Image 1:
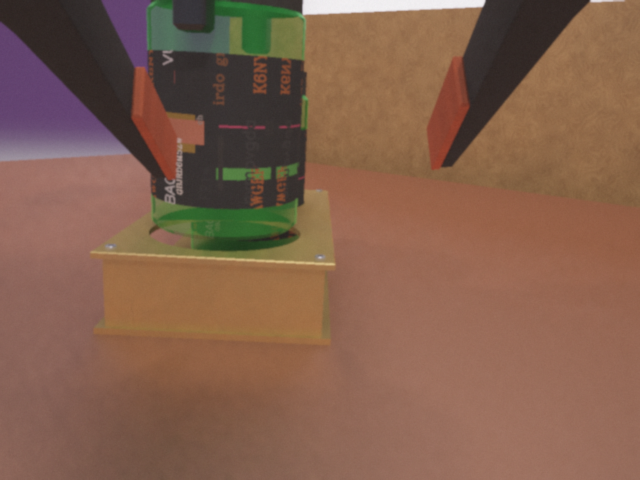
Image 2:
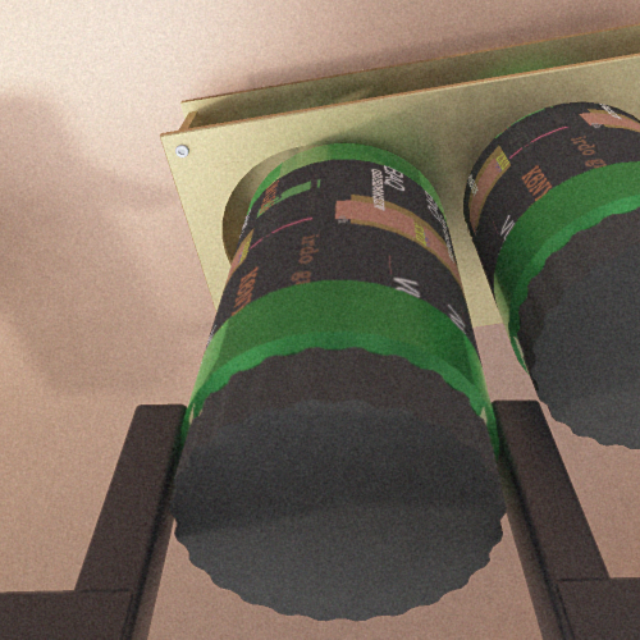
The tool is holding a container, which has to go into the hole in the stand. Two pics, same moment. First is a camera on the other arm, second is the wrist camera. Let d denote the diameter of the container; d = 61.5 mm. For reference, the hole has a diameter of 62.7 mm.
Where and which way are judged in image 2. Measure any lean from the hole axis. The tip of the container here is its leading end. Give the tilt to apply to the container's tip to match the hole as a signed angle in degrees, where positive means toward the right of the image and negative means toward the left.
-1.8°

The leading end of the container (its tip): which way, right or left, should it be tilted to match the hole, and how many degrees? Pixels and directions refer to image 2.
Left, 1.8°

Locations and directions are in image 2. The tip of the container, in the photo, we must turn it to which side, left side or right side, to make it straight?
left

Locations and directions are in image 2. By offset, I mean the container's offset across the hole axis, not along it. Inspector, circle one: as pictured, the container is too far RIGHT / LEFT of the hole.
Right

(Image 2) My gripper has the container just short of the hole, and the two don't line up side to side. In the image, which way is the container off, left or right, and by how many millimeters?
Right, 7.6 mm

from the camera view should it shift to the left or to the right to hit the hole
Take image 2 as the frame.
to the left

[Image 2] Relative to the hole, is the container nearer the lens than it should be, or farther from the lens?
Nearer

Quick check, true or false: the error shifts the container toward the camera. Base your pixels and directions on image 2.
True

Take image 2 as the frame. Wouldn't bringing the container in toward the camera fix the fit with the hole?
No
